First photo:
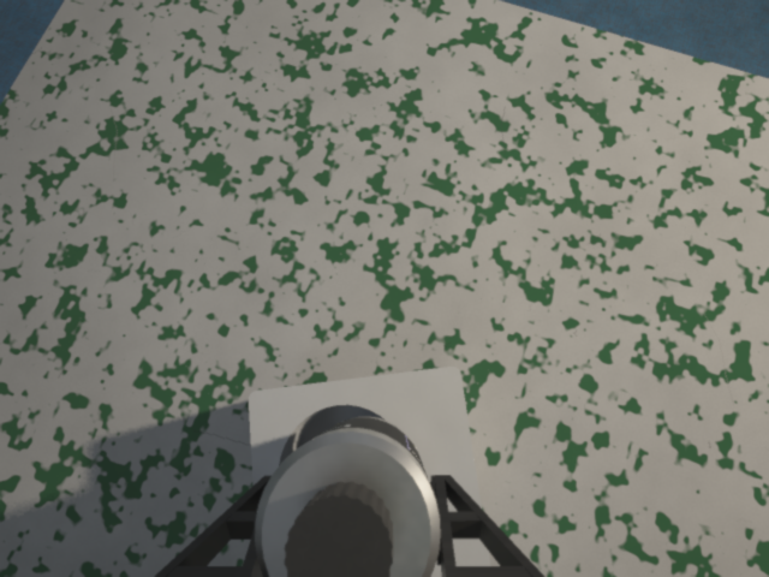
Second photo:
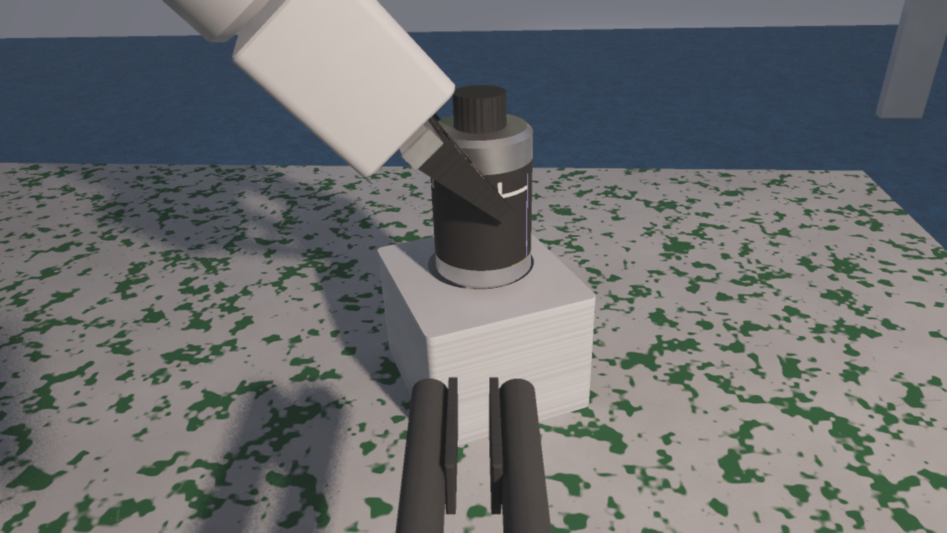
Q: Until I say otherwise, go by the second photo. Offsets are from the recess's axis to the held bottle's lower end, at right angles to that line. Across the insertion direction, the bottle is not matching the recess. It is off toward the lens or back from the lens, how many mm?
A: Toward the lens, 7.2 mm.

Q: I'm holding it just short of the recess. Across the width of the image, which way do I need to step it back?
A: To the left.
